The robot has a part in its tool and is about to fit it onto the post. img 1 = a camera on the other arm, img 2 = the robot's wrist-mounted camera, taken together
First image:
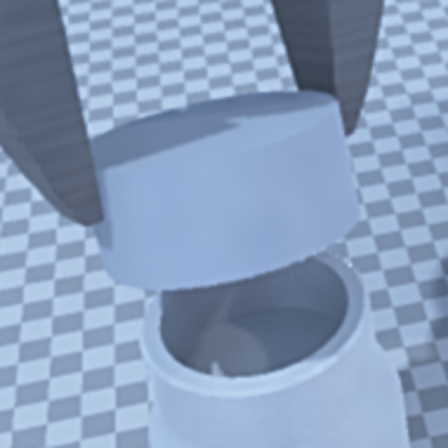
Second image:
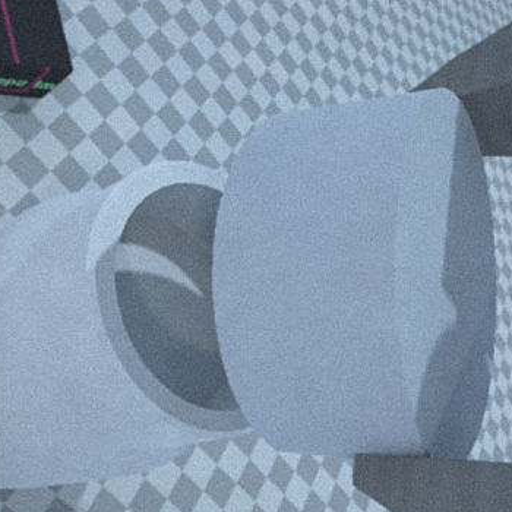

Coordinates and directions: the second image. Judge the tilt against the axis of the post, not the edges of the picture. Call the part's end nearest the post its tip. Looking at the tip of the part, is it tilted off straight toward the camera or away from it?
Toward
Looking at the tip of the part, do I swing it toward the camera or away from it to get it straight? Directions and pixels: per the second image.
Away
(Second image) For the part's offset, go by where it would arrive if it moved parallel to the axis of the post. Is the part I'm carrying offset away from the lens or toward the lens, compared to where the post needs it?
It's offset away from the lens.
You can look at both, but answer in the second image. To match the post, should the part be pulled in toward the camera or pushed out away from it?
Pulled in
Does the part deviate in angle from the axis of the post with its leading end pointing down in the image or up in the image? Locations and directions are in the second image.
Up
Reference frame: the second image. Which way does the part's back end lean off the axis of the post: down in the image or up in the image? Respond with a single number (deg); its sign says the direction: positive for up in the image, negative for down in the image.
-16
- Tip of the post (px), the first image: (255, 310)
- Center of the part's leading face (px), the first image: (235, 237)
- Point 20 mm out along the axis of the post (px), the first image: (237, 234)
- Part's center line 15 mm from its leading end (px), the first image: (218, 166)
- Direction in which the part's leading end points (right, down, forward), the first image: [0.15, 0.94, 0.32]
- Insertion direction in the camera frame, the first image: [0.03, 0.80, 0.60]
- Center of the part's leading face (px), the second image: (303, 282)
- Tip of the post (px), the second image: (214, 293)
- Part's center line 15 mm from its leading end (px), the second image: (399, 280)
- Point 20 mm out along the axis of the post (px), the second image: (304, 260)
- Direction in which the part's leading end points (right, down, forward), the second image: [-0.87, 0.02, 0.49]
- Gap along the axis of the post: 16.4 mm
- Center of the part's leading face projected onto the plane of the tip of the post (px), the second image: (231, 306)
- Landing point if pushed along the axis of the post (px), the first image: (249, 299)
